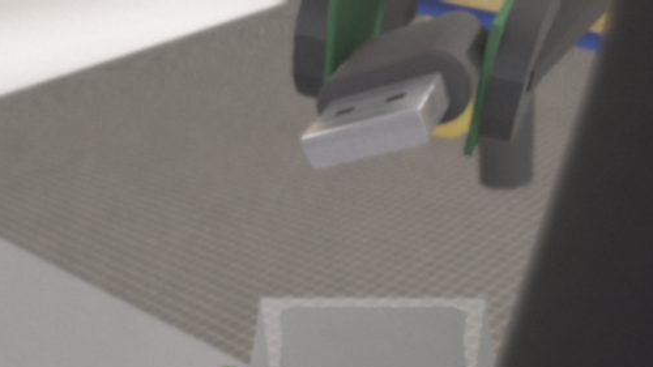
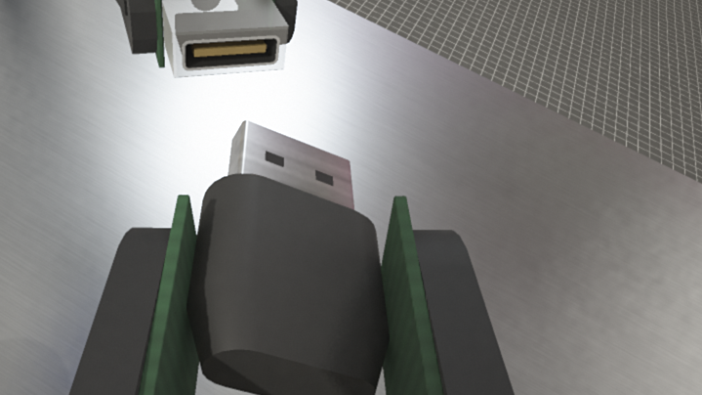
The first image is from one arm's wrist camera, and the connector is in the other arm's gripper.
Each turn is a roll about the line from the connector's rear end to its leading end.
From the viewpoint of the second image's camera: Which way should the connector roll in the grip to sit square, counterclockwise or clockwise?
counterclockwise
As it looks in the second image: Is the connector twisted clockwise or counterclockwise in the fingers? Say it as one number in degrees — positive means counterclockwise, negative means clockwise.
-28
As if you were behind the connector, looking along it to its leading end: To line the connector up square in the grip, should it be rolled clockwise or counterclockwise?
counterclockwise
